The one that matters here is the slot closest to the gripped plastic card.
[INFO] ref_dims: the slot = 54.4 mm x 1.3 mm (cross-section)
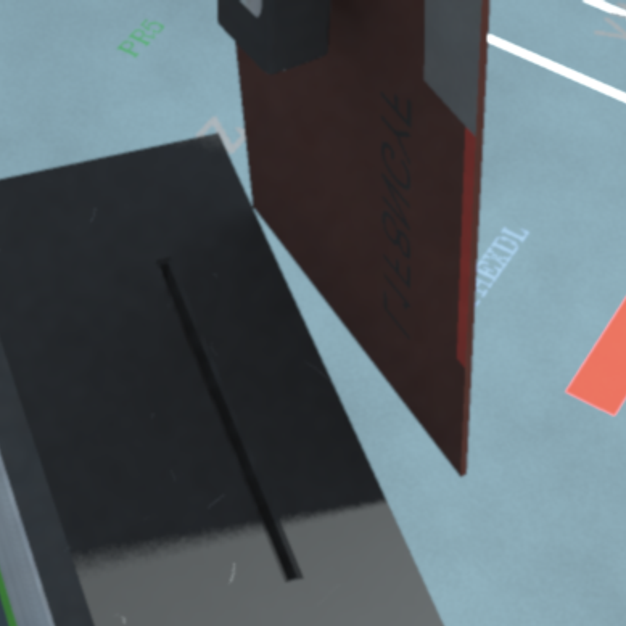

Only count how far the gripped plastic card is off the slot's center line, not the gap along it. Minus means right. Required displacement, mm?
16 mm
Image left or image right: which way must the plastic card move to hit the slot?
Image left
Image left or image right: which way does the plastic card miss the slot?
Image right
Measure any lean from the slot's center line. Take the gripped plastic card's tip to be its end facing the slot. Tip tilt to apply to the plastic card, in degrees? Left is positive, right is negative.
+7°
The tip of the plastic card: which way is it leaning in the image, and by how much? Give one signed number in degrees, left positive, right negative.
-7°
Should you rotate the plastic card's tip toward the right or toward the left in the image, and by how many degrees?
Toward the left, 7°
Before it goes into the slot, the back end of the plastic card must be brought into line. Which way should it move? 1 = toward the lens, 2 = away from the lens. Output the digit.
2
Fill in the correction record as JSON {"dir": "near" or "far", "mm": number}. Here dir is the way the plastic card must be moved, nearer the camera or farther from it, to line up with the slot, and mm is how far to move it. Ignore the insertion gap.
{"dir": "near", "mm": 14}
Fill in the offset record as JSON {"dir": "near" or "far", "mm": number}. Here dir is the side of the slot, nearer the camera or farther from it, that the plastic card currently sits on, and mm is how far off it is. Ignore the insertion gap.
{"dir": "far", "mm": 14}
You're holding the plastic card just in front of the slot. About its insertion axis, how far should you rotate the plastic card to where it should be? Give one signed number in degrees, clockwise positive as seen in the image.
+10°
